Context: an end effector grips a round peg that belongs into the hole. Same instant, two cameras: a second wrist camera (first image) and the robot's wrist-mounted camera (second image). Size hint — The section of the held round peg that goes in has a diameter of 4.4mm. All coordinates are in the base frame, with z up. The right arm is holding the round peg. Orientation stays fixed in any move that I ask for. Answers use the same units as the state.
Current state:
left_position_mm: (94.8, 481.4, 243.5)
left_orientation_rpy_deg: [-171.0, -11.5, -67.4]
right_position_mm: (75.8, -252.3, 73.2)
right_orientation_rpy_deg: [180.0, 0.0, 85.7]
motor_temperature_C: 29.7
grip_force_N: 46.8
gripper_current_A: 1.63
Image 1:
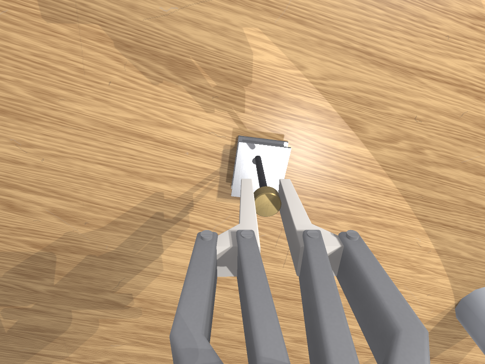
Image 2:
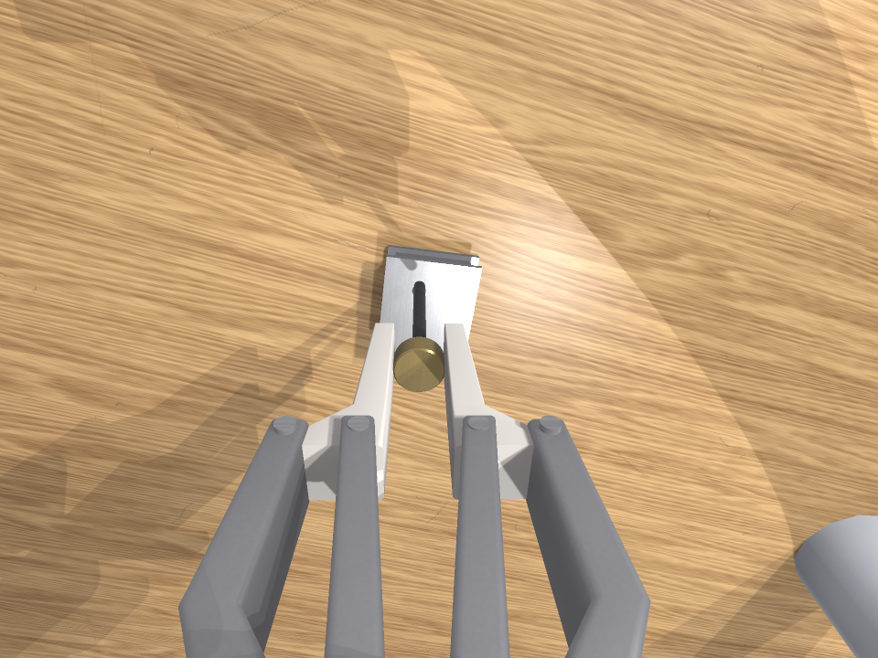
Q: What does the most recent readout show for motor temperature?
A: 29.7 C

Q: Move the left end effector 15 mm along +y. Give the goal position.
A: (94.8, 496.4, 243.5)
